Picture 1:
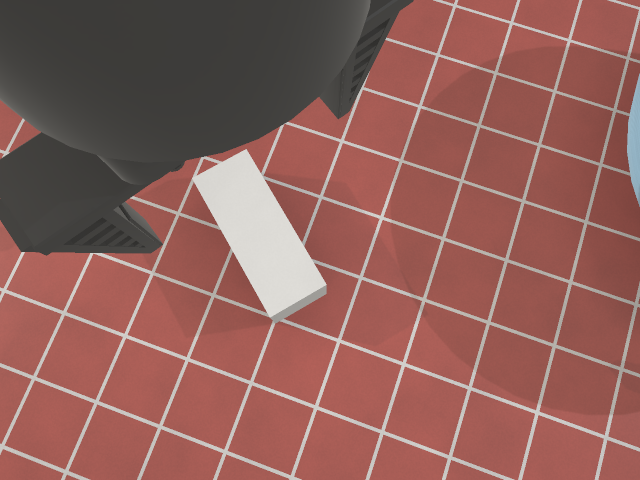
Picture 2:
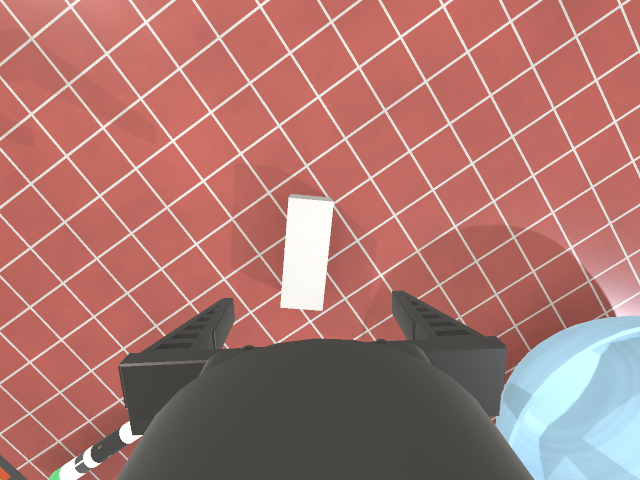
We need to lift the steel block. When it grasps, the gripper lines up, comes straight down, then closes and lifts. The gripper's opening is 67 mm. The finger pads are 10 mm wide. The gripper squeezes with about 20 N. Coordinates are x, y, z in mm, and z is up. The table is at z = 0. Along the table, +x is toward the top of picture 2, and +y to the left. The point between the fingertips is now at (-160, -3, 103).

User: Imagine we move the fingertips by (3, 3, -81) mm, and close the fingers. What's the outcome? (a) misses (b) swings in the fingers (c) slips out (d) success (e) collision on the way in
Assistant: d
